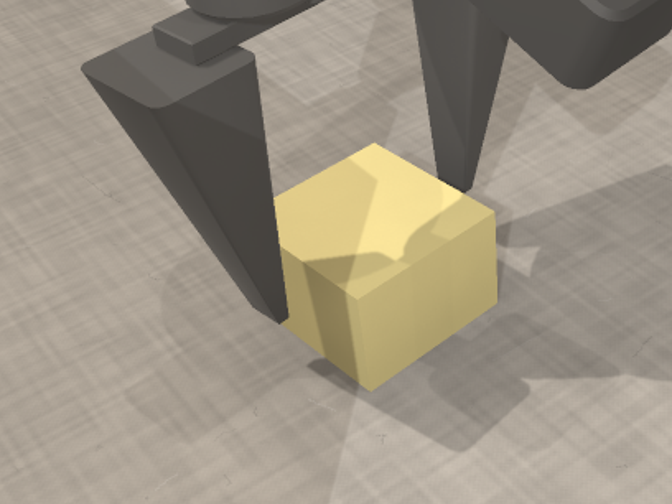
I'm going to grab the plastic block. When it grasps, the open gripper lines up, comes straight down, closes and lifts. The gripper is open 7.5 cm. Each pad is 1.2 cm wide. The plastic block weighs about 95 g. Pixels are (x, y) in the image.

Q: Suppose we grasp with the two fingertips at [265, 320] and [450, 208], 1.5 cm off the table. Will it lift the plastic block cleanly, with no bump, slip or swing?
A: Yes.
